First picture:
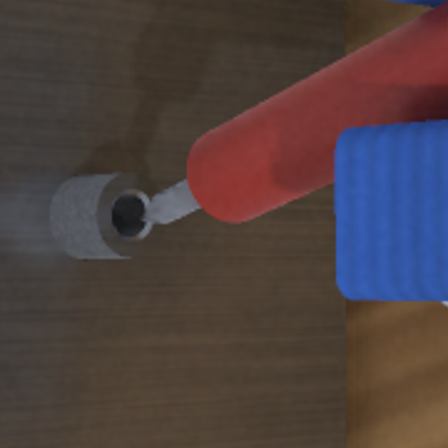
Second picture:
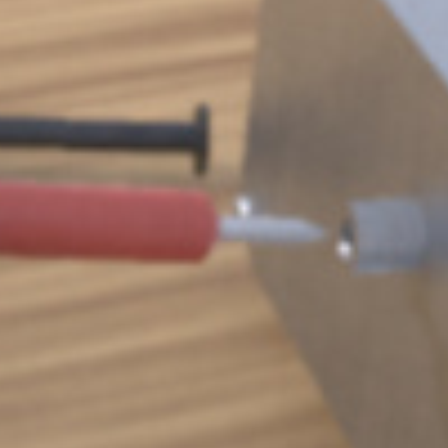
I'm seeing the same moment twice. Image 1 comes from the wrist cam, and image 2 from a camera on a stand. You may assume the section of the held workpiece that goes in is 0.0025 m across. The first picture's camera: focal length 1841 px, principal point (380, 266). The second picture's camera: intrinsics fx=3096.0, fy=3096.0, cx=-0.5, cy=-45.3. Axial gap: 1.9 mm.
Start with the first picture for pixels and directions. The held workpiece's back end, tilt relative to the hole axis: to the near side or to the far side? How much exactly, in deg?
near side, 10°
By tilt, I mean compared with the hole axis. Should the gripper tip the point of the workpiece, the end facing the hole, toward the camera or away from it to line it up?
Toward the camera
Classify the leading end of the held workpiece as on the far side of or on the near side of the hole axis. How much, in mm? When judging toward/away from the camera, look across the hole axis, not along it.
0 mm
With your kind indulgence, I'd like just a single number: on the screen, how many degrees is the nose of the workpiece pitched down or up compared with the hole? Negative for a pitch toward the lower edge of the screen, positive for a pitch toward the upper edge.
-11°
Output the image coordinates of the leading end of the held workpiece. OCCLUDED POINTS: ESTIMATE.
(142, 218)
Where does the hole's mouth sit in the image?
(132, 215)
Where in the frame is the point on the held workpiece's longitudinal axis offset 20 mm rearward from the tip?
(258, 161)
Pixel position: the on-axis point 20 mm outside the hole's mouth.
(286, 208)
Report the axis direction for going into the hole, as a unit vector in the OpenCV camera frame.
[-0.69, 0.00, 0.73]
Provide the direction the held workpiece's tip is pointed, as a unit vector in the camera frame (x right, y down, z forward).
[-0.54, 0.19, 0.82]
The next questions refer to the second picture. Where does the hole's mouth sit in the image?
(347, 237)
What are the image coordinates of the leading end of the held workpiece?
(328, 233)
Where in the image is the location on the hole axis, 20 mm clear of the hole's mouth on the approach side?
(155, 243)
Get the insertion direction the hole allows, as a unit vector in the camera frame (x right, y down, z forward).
[0.98, -0.01, 0.21]
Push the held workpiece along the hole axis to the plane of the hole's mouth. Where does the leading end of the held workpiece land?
(346, 232)
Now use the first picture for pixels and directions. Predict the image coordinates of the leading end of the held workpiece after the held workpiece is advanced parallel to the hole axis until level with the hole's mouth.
(129, 219)
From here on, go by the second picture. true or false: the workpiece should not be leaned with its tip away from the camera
true
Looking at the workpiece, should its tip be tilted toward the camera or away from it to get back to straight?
toward
